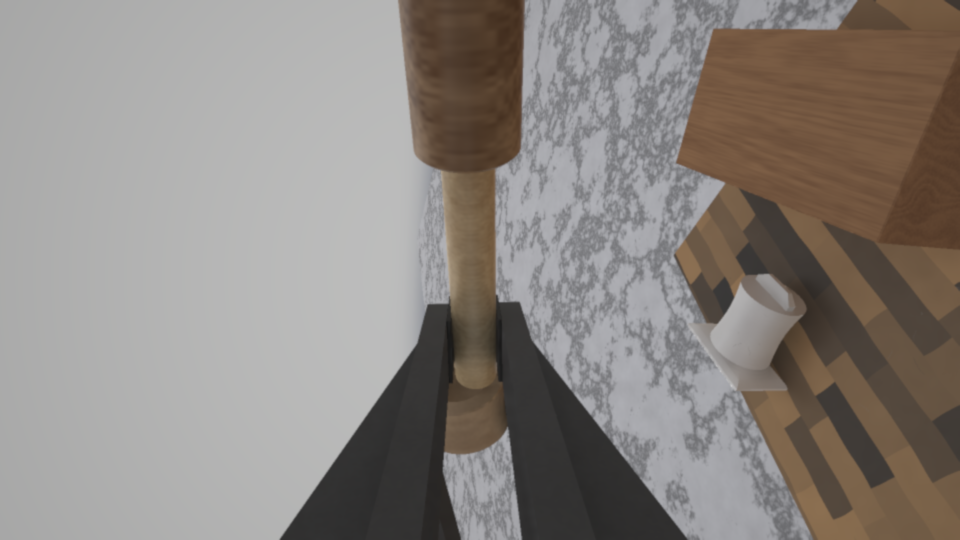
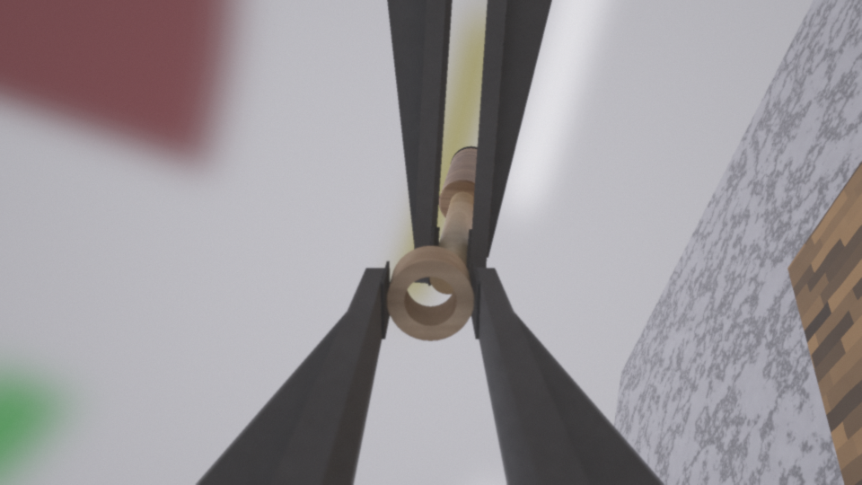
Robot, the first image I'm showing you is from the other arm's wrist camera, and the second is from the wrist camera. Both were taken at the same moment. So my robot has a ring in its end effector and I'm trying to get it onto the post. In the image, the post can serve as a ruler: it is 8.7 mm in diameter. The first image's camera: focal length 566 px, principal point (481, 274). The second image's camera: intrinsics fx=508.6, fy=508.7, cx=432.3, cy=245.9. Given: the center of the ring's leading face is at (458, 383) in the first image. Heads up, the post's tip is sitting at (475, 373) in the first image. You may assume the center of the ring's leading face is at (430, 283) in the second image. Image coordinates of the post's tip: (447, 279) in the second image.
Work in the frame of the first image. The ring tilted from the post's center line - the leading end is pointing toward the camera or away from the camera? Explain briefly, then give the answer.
Leading end at (458, 383)
10 mm back along its center line: (466, 417)
If it were straight, that would be at (460, 412)
The difference has a component of 6.3 px toward the camera
At about 3.63 px/mm, that's 6.3 / 3.63 = 1.7 mm
Its back end leans asin(1.7 / 10) = 10° that way, so its leading end points away from the camera
=> away
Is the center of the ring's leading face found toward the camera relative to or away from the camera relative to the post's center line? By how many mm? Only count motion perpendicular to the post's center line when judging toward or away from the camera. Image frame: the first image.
0.0 mm
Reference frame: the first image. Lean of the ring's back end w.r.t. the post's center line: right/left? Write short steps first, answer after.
Leading end at (458, 383)
10 mm back along its center line: (466, 417)
If it were straight, that would be at (460, 412)
The difference has a component of 5.4 px right
At about 4.43 px/mm, that's 5.4 / 4.43 = 1.2 mm
Its back end leans asin(1.2 / 10) = 7° that way, so its leading end points left
=> right
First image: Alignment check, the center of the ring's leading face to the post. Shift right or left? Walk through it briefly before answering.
Leading end at (458, 383), post at (475, 373)
Gap along the axis ≈ 3.0 mm
Pushed straight on, it lands at (458, 374)
Its miss has a component of 17.6 px left
Scale that way ≈ 4.7 px/mm
Offset = 17.6 / 4.7 = 3.7 mm
=> right
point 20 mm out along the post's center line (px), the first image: (478, 429)
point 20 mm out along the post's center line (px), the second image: (437, 325)
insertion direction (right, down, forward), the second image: [0.13, -0.43, 0.89]
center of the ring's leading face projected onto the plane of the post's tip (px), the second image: (432, 277)
